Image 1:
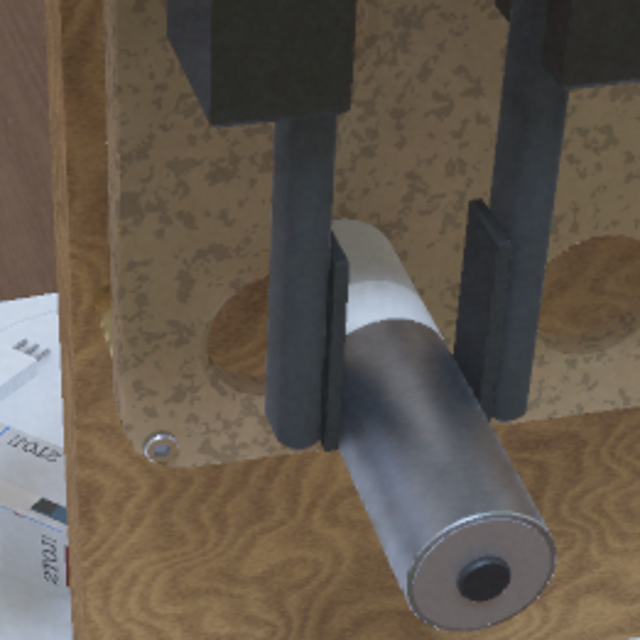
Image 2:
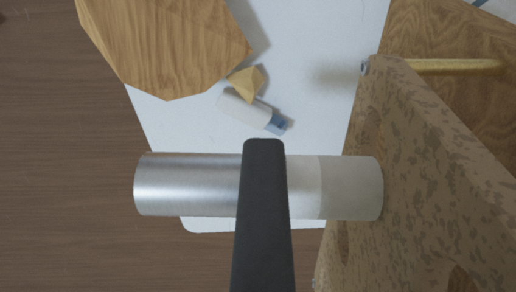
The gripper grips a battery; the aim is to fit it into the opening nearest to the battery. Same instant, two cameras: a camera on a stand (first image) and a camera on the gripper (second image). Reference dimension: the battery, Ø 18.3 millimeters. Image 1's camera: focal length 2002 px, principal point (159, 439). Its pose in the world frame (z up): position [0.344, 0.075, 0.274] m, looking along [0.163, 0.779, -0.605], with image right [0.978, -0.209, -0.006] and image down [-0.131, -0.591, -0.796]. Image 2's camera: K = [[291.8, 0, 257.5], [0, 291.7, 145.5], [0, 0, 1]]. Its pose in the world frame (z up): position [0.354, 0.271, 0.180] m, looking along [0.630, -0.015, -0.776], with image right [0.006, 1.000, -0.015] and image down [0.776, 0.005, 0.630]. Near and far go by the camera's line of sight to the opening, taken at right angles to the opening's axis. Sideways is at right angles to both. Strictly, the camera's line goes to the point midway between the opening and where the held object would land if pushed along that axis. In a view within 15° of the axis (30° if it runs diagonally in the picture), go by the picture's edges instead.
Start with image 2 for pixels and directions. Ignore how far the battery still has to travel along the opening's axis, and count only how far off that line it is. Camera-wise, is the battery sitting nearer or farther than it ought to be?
nearer
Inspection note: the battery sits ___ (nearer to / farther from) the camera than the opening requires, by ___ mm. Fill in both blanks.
Nearer to, 3 mm
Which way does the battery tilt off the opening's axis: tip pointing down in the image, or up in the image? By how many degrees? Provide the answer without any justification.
Down, 0.8°
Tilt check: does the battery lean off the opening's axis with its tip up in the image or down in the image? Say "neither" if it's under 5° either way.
neither
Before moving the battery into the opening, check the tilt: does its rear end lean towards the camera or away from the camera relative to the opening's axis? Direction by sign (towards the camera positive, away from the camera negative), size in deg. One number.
0.0
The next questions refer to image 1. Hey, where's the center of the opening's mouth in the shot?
(280, 341)
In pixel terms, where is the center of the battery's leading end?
(331, 273)
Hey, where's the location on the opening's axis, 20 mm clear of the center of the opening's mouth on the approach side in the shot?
(318, 423)
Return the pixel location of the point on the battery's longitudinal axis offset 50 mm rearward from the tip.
(442, 494)
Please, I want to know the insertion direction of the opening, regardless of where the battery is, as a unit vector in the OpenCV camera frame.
[-0.21, -0.59, 0.78]
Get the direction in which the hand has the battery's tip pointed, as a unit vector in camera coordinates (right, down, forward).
[-0.20, -0.60, 0.77]
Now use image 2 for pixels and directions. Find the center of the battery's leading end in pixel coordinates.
(371, 188)
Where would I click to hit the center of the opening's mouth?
(368, 145)
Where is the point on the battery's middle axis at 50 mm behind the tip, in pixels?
(197, 184)
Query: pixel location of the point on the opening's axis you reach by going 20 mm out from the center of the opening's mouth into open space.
(301, 145)
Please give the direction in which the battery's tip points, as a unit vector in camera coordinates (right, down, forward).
[1.00, 0.02, -0.02]
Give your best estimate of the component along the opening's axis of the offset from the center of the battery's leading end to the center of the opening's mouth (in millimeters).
0 mm
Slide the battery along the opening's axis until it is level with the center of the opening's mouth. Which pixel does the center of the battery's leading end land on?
(372, 188)
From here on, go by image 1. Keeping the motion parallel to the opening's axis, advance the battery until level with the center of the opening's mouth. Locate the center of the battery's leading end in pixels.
(331, 272)
